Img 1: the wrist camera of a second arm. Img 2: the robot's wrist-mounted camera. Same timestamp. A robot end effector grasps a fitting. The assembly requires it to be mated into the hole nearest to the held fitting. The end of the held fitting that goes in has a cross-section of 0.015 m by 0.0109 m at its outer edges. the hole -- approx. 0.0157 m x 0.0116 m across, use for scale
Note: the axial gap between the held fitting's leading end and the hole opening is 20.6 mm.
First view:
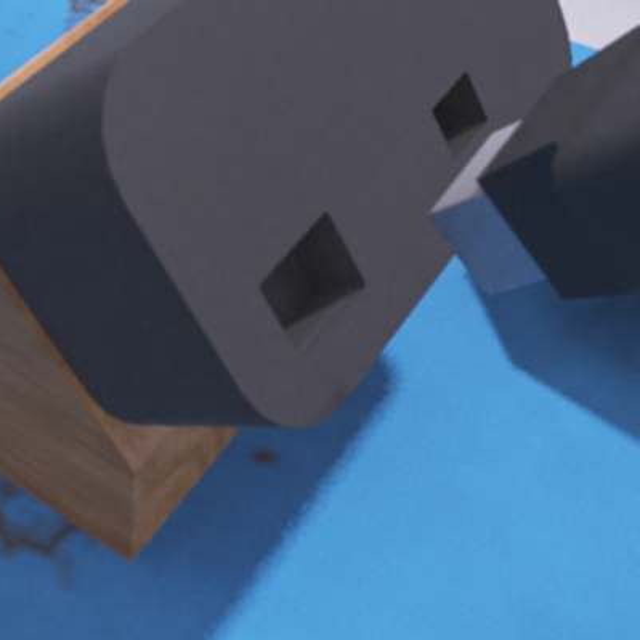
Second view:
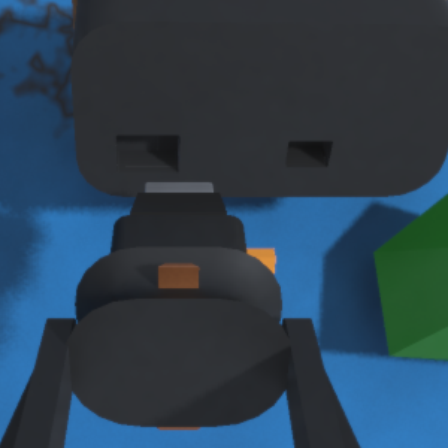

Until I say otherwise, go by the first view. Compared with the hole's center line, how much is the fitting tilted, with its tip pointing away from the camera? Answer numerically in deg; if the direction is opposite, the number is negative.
8

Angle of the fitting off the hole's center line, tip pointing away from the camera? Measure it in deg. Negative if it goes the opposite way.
8

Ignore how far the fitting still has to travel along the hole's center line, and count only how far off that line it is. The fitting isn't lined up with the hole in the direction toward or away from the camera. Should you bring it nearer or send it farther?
Nearer

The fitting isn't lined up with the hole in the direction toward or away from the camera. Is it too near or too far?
Too far

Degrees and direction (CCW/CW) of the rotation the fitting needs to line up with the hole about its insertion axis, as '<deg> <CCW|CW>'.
2 CW

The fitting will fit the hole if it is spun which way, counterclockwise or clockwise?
clockwise

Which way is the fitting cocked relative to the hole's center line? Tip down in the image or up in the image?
down

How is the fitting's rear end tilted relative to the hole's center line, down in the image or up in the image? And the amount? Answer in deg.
up, 9 degrees

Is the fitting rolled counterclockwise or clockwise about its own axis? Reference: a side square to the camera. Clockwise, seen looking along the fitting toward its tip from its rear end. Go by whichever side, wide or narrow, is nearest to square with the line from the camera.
counterclockwise

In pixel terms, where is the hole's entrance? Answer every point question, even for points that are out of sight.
(315, 286)

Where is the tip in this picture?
(486, 214)

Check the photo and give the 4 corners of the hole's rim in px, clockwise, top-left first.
(326, 209), (367, 286), (303, 365), (257, 286)

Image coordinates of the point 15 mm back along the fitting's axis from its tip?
(612, 167)

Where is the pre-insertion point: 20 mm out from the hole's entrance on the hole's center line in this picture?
(461, 267)

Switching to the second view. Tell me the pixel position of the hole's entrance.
(148, 154)

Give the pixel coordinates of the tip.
(178, 202)

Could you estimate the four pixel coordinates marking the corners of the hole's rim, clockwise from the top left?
(115, 134), (180, 135), (179, 172), (116, 172)

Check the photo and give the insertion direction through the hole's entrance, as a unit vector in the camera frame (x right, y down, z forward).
[-0.04, -0.70, 0.72]

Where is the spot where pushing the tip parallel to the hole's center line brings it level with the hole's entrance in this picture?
(175, 147)

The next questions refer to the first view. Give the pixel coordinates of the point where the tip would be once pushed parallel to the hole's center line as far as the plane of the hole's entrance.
(335, 240)
